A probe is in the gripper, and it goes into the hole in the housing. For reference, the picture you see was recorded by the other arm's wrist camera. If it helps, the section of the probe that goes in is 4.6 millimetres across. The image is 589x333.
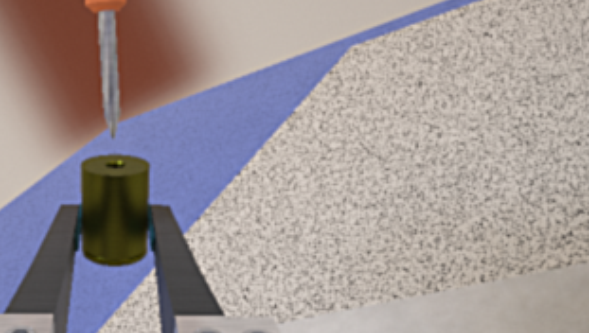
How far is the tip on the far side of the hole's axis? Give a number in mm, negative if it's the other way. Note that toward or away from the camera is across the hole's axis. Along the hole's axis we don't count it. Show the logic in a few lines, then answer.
Tip at (113, 138), hole at (115, 164)
Gap along the axis ≈ 7.4 mm
Pushed straight in, it lands at (113, 162)
Its miss has a component of 1.6 px farther from the camera
Scale that way ≈ 1.03 px/mm
Offset = 1.6 / 1.03 = 1.6 mm
Final answer: 1.6
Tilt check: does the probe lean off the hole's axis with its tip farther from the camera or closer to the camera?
closer
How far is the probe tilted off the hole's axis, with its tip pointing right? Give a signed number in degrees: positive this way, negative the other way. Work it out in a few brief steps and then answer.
Tip at (113, 138)
30 mm back along its center line: (107, 32)
If it were straight, that would be at (114, 32)
The difference has a component of 6.8 px left
At about 3.61 px/mm, that's 6.8 / 3.61 = 1.9 mm
Its back end leans asin(1.9 / 30) = 4° that way, so its tip points right
Final answer: 4
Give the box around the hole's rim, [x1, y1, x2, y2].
[105, 161, 124, 167]
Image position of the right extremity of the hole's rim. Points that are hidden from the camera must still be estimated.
(124, 164)
